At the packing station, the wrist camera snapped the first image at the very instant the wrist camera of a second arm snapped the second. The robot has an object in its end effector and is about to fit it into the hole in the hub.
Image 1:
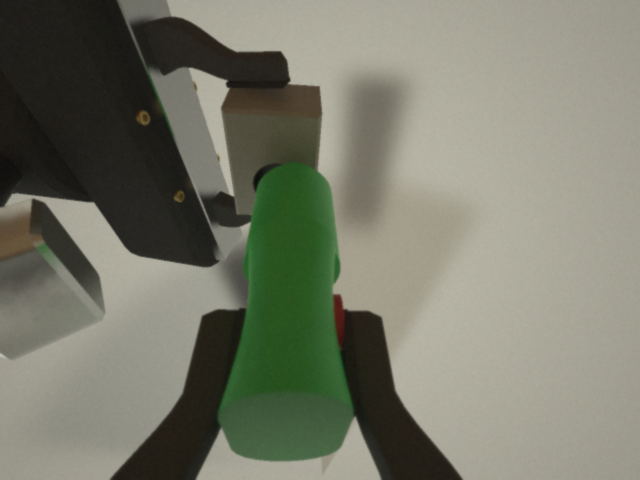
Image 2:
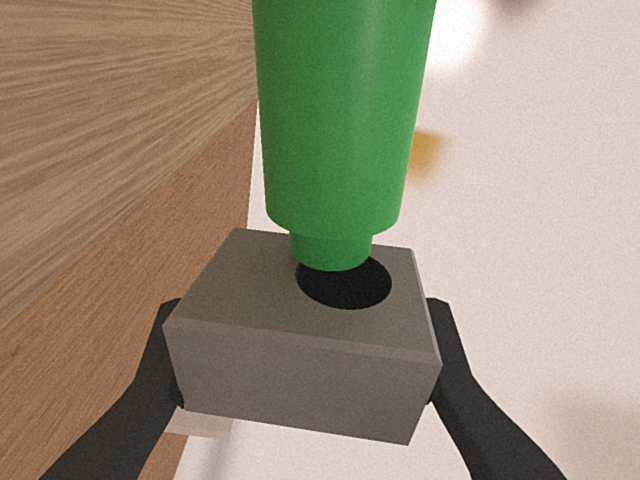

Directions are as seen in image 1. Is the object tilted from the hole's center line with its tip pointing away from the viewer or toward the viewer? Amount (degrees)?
away, 3°
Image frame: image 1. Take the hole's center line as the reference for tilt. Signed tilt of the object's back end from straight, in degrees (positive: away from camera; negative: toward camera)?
-3°
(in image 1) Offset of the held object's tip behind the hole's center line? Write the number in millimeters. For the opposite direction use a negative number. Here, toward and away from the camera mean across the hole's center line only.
-3.7
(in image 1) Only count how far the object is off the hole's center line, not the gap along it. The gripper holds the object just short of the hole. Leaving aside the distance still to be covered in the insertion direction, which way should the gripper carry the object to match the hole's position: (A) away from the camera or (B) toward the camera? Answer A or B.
A
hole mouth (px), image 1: (278, 185)
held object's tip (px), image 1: (295, 181)
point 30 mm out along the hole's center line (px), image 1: (272, 243)
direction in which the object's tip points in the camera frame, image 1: [-0.04, -0.68, 0.73]
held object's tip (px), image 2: (330, 248)
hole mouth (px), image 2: (343, 275)
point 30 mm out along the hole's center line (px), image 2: (366, 113)
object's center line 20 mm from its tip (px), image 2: (335, 153)
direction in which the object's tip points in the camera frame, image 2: [-0.03, 0.85, 0.52]
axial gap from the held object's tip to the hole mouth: 2.0 mm
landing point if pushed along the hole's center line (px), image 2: (329, 255)
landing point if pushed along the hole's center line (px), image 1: (295, 178)
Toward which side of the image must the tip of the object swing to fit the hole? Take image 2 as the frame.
Left
